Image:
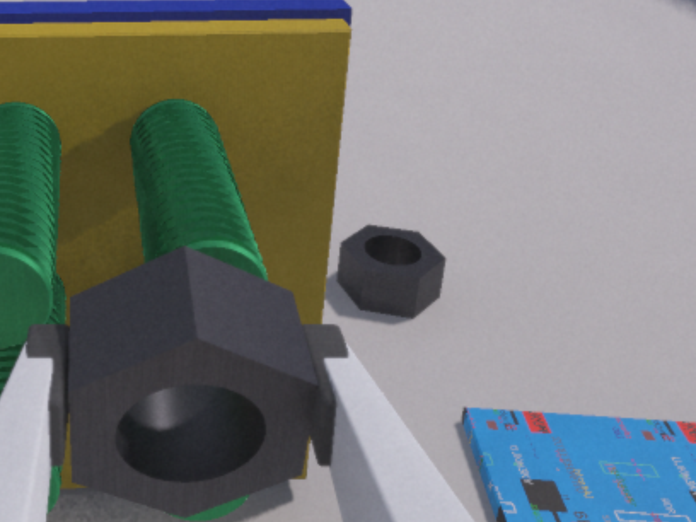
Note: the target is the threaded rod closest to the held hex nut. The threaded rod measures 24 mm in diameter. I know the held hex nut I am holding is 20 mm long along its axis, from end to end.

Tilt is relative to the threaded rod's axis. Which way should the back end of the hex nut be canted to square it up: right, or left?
It should be canted right.
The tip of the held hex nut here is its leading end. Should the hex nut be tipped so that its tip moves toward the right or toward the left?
Its tip should move toward the left.
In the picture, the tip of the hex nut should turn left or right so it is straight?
left
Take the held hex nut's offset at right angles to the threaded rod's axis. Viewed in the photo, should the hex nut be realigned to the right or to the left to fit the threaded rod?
Right
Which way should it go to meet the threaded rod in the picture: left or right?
Right
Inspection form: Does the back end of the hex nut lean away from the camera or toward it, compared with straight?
The back end leans 9.4° away from the camera.
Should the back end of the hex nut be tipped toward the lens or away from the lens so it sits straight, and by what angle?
Toward the lens, 9.4°
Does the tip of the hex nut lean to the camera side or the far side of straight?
It leans to the camera side, by 9.4°.
